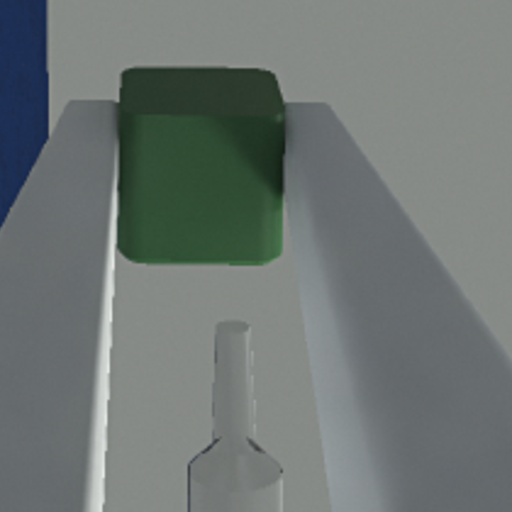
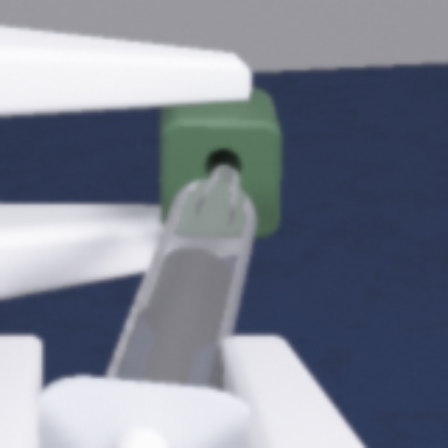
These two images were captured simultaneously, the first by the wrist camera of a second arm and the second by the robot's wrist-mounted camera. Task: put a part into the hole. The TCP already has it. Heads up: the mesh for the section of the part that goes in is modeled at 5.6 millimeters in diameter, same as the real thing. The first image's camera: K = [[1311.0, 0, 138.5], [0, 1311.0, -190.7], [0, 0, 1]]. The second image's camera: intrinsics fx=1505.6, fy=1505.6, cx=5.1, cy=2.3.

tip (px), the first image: (232, 326)
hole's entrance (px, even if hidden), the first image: (218, 233)
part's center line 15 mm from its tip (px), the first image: (234, 446)
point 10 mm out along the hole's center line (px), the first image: (216, 308)
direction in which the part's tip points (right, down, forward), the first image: [-0.01, -1.00, 0.04]
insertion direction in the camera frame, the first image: [0.01, -0.99, -0.10]
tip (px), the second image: (224, 179)
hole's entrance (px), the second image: (223, 165)
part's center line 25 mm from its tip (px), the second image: (207, 237)
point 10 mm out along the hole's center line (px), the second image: (226, 187)
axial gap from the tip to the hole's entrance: 12.2 mm
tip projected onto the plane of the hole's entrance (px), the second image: (221, 153)
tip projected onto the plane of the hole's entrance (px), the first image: (234, 234)
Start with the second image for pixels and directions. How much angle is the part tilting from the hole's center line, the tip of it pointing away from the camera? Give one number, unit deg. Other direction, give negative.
2
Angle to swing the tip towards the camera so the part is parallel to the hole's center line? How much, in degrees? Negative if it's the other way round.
2
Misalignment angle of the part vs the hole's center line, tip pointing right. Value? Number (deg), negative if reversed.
8
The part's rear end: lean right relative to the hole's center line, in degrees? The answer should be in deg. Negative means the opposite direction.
-8
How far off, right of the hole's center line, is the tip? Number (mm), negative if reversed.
0.0
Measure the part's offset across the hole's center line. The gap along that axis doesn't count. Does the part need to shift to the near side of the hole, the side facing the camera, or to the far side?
far
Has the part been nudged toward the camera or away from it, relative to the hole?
Toward it
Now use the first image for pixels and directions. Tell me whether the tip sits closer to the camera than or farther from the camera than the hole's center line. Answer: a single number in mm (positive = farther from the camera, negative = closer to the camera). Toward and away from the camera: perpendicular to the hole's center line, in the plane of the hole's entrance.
-0.2
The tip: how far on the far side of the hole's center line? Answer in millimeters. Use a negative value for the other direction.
-0.2
